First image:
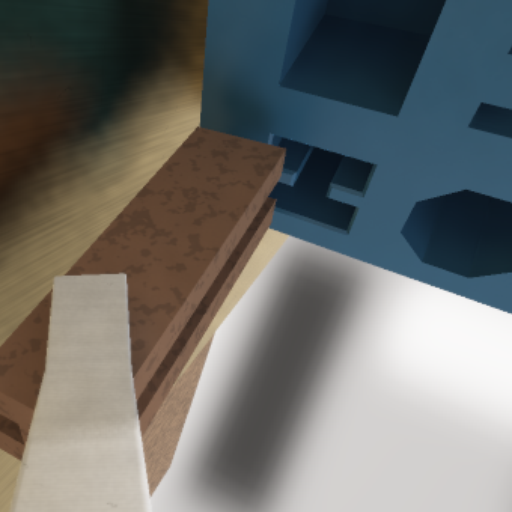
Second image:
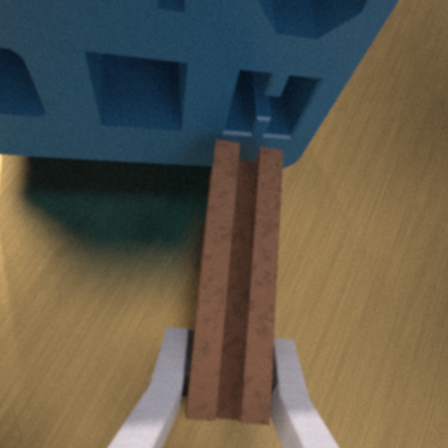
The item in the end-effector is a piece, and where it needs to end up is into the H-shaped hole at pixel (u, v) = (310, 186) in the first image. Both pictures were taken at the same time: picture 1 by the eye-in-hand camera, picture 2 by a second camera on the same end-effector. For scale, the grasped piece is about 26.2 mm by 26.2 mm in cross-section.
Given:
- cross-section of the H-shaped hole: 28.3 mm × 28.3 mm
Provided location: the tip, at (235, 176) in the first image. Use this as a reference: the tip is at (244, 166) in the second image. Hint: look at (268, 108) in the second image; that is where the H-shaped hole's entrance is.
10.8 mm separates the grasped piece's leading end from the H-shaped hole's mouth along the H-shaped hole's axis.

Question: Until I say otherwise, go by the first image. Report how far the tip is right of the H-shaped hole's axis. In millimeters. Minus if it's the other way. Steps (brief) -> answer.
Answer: Tip at (235, 176), H-shaped hole at (310, 186)
Gap along the axis ≈ 10.8 mm
Pushed straight in, it lands at (249, 153)
Its miss has a component of 69.4 px left
Scale that way ≈ 3.36 px/mm
Offset = 69.4 / 3.36 = 20.7 mm
Answer: -20.7

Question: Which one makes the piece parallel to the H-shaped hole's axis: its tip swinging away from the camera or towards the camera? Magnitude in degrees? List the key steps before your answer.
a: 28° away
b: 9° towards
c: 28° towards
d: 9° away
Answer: Tip at (235, 176)
50 mm back along its center line: (157, 281)
If it were straight, that would be at (157, 301)
The difference has a component of 15.2 px towards the camera
At about 2.0 px/mm, that's 15.2 / 2.0 = 7.6 mm
Its rear end leans asin(7.6 / 50) = 9° that way, so its tip points away from the camera
Answer: b

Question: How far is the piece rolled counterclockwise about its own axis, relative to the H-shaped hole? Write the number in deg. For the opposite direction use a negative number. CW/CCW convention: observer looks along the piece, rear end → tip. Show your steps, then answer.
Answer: Across its tip, its midline runs from (194, 164) to (278, 188)
Matched to the H-shaped hole, that would run from (194, 162) to (278, 190)
So it's rolled about 3° counterclockwise
Answer: 3

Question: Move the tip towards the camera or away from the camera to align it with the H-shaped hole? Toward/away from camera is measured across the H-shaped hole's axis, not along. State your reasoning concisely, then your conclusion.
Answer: The first image: tip at (235, 176), H-shaped hole at (310, 186)
The second image: tip at (244, 166), H-shaped hole at (268, 108)
Let g be the gap along the axis, d the offset away from the first image's camera, and s the offset to the right in the first image
s ≈ -20.7 mm
In the first image it looks 5.7 mm out along the axis: 0.7 g + 0.71 d + 0.06 s = 5.7
In the second image it looks -12.6 mm across the axis (right is positive): 0.82 d + 0.57 s = -12.6
Solving: g = 10.9 mm, d = -1.0 mm
Answer: Away
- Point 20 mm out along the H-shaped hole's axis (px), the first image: (286, 232)
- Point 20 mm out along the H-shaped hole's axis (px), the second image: (273, 156)
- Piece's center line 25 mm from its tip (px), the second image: (239, 220)
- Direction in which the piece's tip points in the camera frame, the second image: [0.08, -0.97, 0.25]
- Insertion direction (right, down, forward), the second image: [-0.07, -0.97, 0.22]
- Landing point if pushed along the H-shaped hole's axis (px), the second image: (242, 143)
